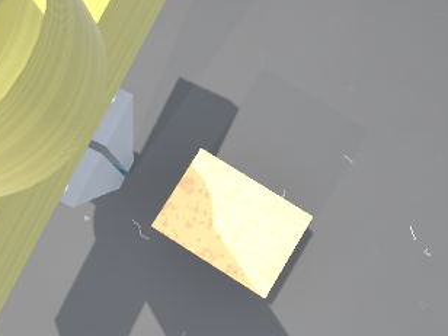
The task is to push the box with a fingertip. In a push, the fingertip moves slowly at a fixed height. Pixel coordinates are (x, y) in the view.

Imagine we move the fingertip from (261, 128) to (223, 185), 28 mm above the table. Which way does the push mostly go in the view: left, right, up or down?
down

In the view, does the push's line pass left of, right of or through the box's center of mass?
Left of it

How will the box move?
It slides, and turns counterclockwise by about 20° (seen from above).
